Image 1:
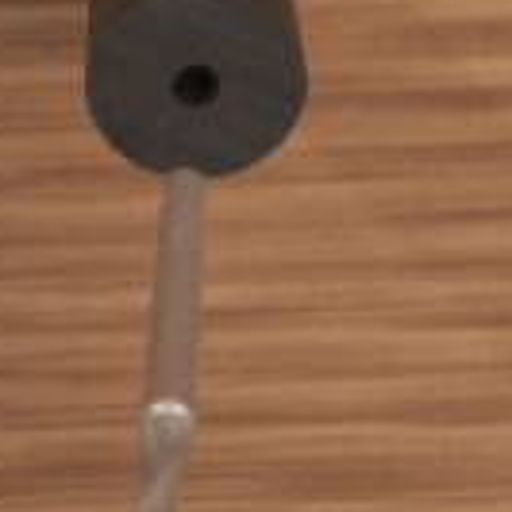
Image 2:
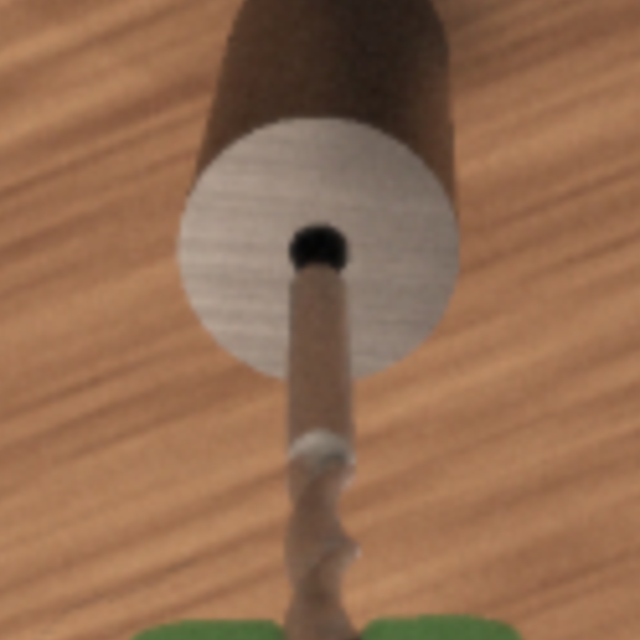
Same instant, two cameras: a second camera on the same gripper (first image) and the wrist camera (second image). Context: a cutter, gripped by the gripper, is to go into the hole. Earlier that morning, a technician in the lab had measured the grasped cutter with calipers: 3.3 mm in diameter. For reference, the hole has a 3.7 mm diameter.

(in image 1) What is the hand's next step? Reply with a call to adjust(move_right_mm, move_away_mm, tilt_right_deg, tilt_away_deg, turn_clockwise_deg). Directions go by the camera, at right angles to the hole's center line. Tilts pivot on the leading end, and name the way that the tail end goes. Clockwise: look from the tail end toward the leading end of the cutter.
adjust(1.1, -1.7, 4, -2, 0)
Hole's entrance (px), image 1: (196, 86)
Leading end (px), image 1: (185, 184)
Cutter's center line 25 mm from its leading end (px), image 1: (167, 429)
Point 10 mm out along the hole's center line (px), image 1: (199, 156)
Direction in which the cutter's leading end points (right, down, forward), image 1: [0.06, -0.52, 0.85]
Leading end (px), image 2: (318, 291)
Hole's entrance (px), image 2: (319, 252)
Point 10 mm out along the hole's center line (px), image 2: (312, 317)
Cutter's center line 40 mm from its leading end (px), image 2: (324, 621)
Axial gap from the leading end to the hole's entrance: 11.0 mm
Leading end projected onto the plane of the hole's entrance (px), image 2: (324, 221)
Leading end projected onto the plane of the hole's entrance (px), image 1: (182, 105)

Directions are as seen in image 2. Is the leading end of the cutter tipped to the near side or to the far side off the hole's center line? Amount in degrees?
Far side, 4°
